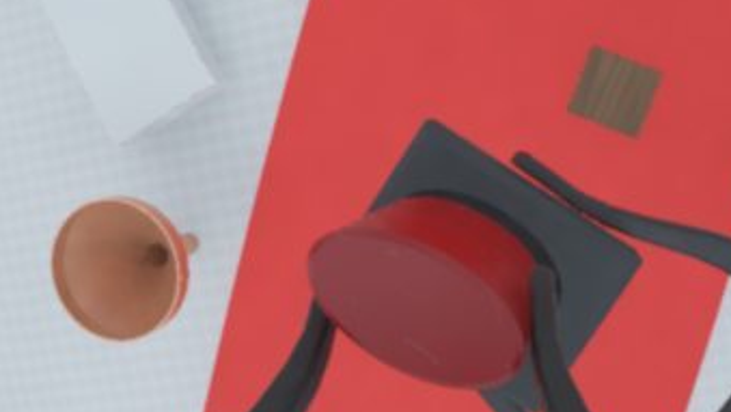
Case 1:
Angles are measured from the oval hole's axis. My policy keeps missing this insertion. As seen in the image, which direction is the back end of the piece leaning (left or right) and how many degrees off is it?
Left, 3 degrees
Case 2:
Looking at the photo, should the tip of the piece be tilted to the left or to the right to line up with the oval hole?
To the left.
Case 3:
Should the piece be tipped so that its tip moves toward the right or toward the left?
Its tip should move toward the left.
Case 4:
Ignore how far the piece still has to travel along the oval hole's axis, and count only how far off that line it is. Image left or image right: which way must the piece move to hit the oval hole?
Image right
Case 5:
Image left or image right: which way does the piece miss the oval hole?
Image left
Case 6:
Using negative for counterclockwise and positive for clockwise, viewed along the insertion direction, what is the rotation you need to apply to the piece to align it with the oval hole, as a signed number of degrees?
+4°
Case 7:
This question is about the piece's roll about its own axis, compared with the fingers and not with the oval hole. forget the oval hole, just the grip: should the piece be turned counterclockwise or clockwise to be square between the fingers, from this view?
counterclockwise
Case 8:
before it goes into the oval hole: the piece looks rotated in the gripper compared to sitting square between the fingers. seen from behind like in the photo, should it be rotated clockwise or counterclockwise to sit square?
counterclockwise
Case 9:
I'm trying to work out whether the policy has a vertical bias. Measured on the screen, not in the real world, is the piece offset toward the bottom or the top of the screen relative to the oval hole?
Top
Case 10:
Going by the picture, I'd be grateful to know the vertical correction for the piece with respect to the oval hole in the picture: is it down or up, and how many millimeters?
Down, 2.3 mm
